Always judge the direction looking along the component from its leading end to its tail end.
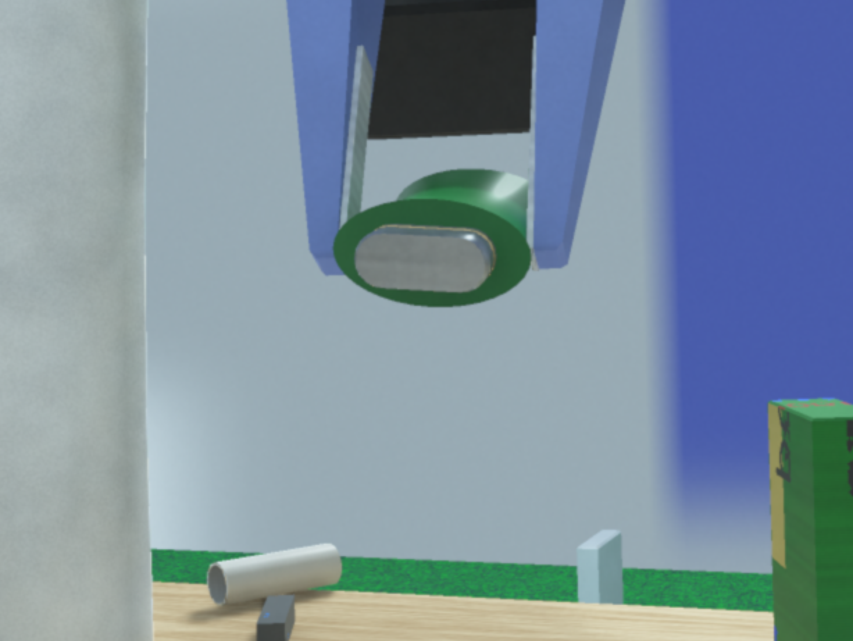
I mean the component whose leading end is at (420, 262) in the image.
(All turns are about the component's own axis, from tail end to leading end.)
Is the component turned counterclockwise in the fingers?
no
